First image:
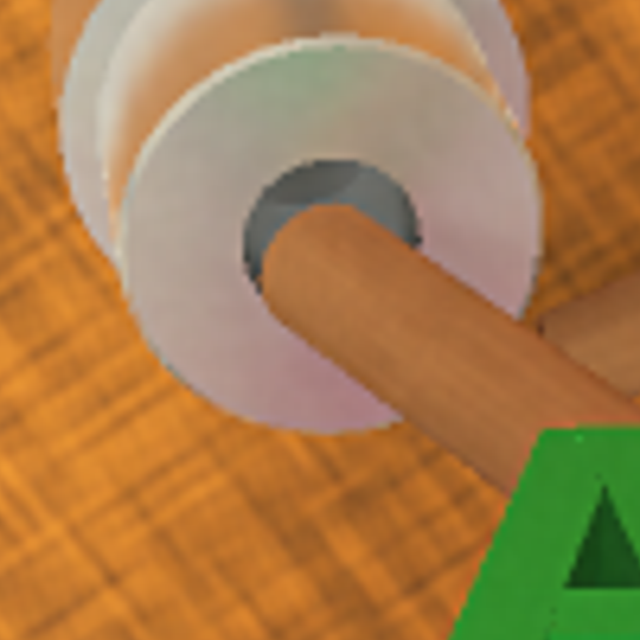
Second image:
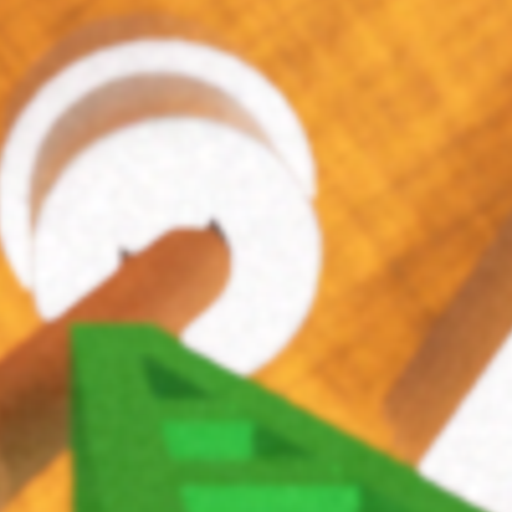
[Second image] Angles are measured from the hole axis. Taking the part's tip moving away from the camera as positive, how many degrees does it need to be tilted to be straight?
-8.4°
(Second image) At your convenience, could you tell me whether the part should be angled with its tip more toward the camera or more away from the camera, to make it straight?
Toward
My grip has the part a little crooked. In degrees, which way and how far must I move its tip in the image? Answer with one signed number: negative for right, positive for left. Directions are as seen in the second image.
20.9°
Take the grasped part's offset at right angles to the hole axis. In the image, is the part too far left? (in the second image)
No
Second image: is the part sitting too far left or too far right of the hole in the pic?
too far right
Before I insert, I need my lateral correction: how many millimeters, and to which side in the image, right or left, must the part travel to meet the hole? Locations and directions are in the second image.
1 mm, left
